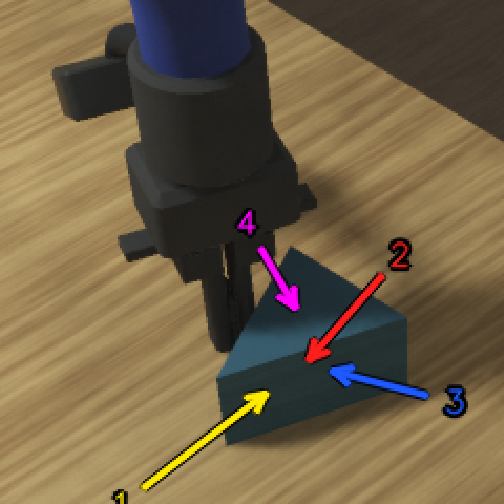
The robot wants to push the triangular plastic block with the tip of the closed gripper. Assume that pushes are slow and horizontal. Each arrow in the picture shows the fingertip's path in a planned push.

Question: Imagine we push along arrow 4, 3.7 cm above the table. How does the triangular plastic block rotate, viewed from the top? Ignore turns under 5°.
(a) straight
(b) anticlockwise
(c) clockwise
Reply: c
